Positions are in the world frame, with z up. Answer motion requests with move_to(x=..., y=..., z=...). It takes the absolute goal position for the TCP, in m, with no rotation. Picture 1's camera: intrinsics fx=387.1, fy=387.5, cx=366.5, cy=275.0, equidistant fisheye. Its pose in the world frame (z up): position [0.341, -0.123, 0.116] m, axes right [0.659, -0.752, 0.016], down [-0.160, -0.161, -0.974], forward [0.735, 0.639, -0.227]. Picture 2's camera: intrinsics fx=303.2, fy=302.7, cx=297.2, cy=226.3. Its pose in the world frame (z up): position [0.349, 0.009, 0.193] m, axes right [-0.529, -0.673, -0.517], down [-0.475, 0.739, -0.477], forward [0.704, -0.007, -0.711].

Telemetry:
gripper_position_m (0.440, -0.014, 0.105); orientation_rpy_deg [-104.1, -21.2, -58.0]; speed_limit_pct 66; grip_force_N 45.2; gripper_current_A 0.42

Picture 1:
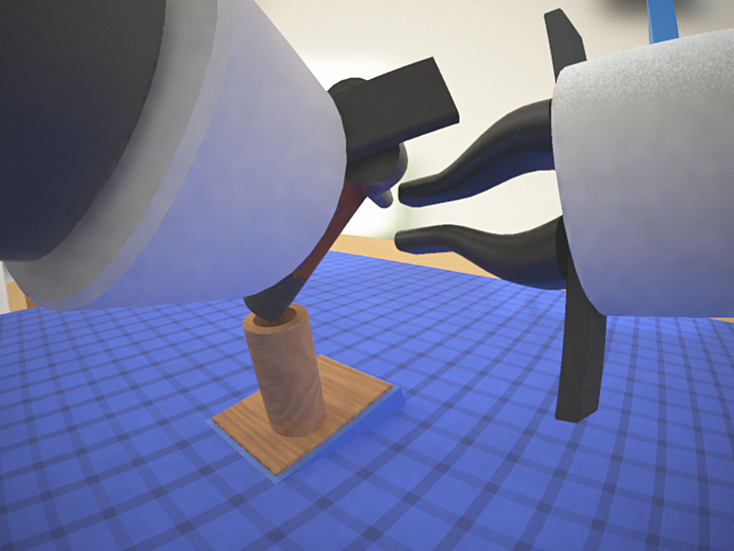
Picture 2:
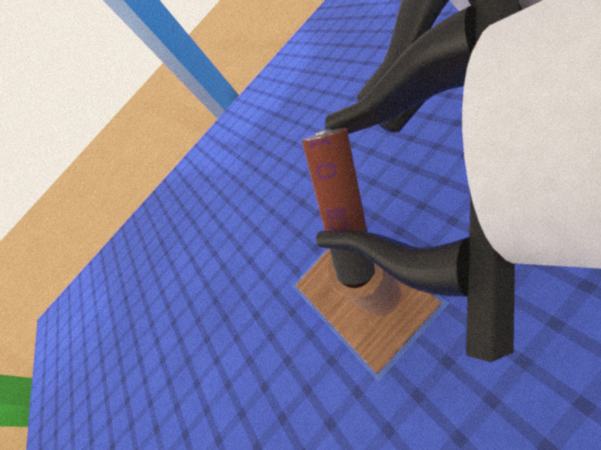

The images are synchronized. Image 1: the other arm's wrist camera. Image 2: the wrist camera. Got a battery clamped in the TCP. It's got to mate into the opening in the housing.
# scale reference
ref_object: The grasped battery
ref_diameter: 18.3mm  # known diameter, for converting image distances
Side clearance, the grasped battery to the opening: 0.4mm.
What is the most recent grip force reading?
45.2 N

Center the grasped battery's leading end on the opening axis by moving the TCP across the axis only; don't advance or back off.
move_to(x=0.444, y=-0.016, z=0.106)
